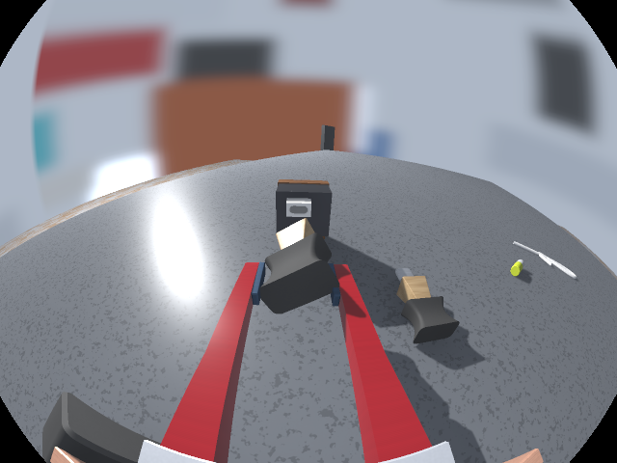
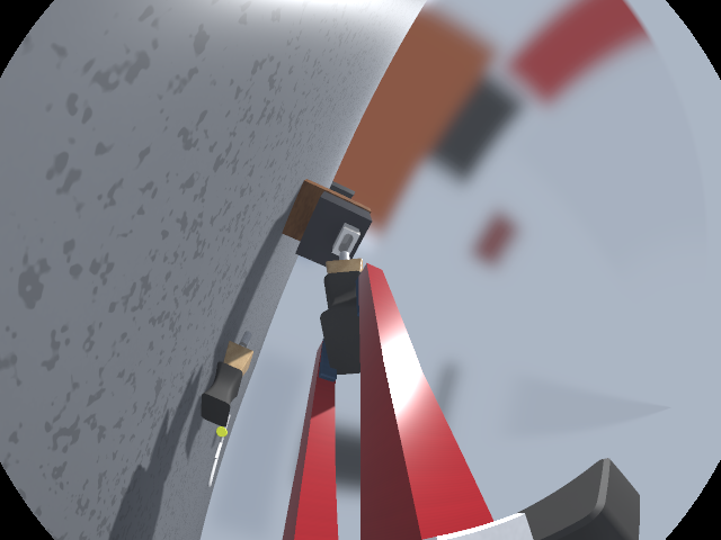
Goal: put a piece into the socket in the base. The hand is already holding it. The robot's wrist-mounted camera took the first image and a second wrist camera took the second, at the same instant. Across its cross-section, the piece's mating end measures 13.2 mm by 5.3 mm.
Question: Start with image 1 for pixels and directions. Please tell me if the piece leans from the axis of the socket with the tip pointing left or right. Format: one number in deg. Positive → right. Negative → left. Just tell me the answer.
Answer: 0

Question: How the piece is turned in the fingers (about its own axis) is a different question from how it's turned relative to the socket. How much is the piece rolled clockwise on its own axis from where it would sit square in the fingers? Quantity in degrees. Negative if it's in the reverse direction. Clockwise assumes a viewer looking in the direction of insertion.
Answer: -31

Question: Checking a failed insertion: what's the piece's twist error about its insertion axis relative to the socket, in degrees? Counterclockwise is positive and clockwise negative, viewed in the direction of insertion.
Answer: 31°

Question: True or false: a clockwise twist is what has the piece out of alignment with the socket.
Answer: False

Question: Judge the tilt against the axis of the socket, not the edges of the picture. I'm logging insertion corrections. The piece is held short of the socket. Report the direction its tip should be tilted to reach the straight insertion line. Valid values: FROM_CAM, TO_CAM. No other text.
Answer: TO_CAM

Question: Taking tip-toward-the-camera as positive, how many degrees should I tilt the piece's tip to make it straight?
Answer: 2 degrees
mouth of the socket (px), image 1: (298, 210)
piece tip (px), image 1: (298, 225)
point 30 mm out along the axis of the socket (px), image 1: (298, 226)
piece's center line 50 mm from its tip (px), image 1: (297, 269)
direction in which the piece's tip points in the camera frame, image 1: [-0.04, -0.40, 0.92]
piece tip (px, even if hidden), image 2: (344, 261)
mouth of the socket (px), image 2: (345, 244)
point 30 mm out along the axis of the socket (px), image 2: (344, 263)
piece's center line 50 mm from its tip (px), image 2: (347, 319)
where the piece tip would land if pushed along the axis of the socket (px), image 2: (345, 243)
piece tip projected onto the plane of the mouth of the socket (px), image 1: (298, 210)
